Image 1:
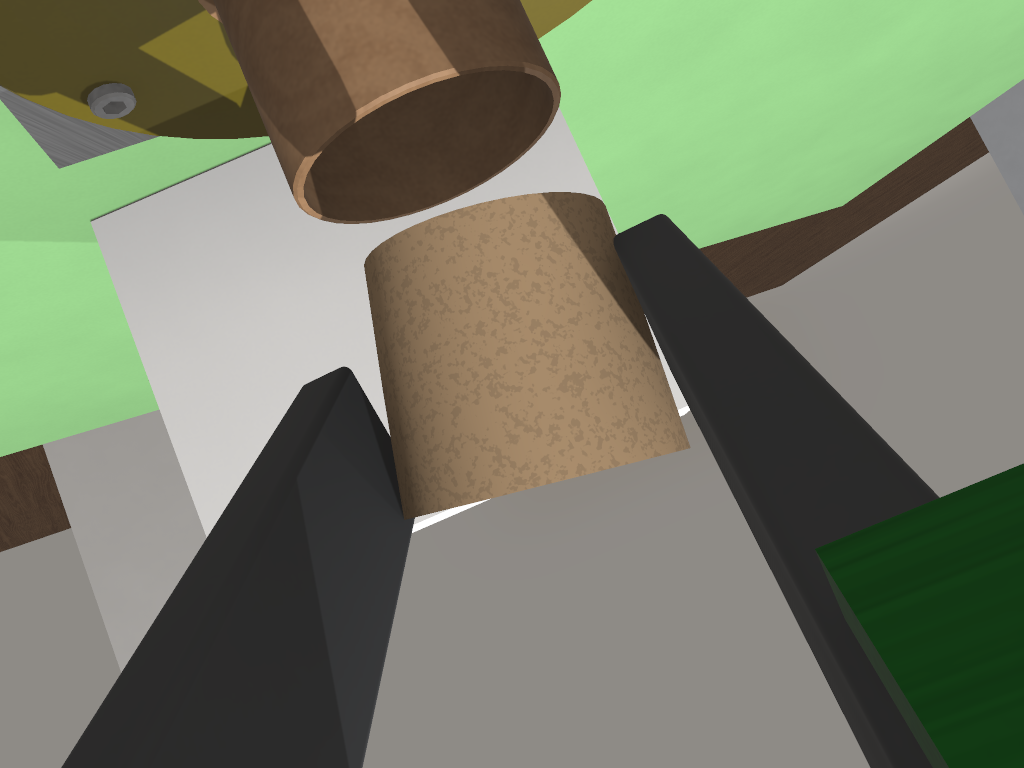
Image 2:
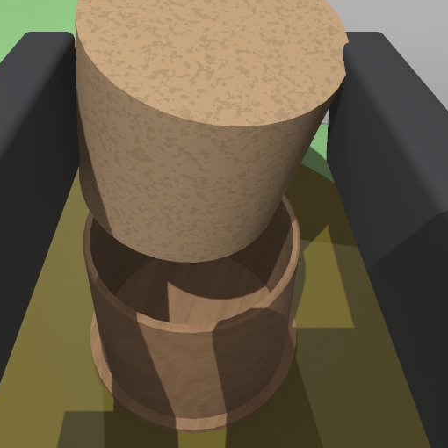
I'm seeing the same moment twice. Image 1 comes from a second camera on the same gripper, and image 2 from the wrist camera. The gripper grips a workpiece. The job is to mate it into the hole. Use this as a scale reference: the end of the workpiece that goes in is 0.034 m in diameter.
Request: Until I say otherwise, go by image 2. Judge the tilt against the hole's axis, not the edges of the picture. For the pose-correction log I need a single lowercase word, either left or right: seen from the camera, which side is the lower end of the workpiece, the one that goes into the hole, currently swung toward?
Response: left

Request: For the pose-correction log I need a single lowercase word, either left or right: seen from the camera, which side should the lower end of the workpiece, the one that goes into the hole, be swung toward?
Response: right

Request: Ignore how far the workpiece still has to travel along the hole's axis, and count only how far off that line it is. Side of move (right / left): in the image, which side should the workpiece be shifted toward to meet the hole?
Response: Right

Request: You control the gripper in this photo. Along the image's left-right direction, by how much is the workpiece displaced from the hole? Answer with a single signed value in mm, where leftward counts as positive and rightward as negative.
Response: +1.7 mm

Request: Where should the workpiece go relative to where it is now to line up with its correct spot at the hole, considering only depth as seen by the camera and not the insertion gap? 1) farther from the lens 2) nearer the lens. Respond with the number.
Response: 2
